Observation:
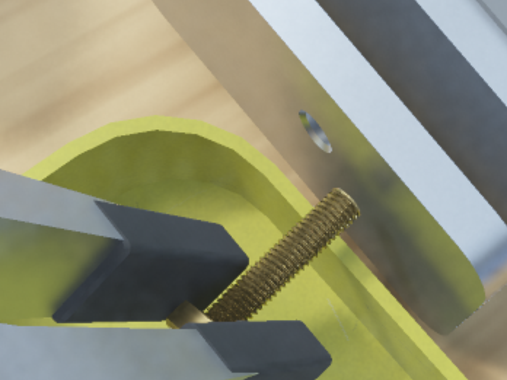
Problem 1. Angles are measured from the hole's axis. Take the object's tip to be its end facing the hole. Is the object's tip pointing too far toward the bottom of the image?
No
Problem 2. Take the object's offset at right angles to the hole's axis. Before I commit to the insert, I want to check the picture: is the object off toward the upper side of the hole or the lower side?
It's off toward the lower side in the picture.
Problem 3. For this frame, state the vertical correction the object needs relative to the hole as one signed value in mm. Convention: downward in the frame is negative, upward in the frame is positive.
+11.5 mm
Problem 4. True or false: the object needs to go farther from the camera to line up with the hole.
True
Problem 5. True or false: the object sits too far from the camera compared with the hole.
False
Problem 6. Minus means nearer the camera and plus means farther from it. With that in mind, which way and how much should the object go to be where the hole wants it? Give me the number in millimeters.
+4.3 mm
